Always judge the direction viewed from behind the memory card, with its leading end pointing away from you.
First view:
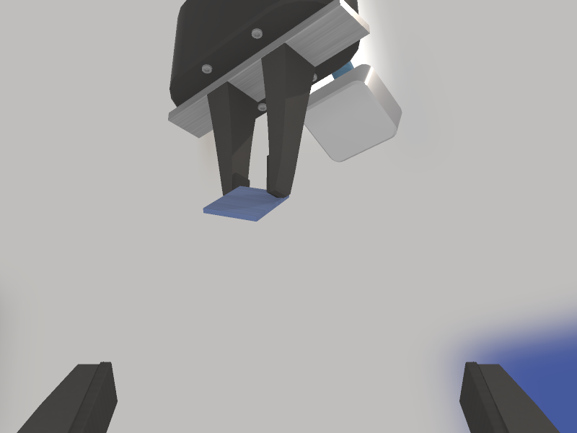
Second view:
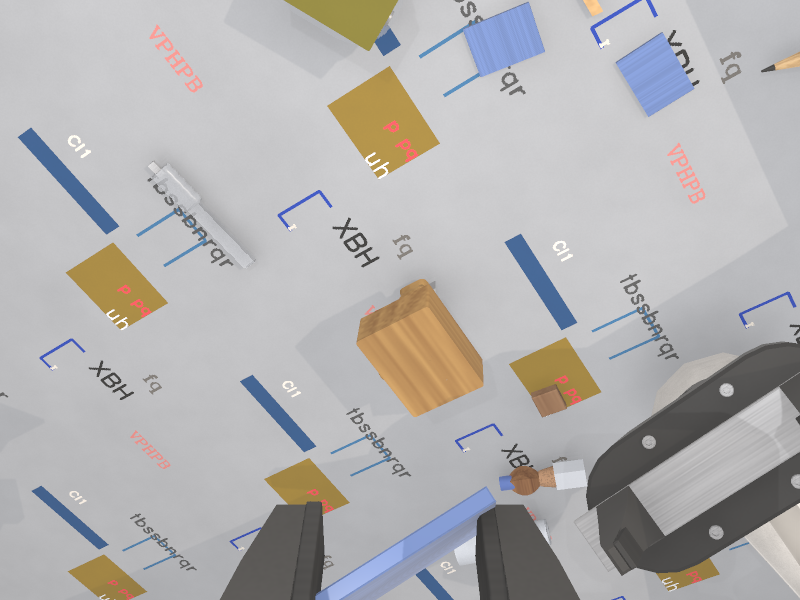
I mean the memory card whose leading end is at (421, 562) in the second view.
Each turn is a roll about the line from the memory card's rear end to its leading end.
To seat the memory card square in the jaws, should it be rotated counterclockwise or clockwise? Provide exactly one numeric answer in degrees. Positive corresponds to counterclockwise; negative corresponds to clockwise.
-31.1

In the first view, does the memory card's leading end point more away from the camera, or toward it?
toward

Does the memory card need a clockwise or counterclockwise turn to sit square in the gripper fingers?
clockwise
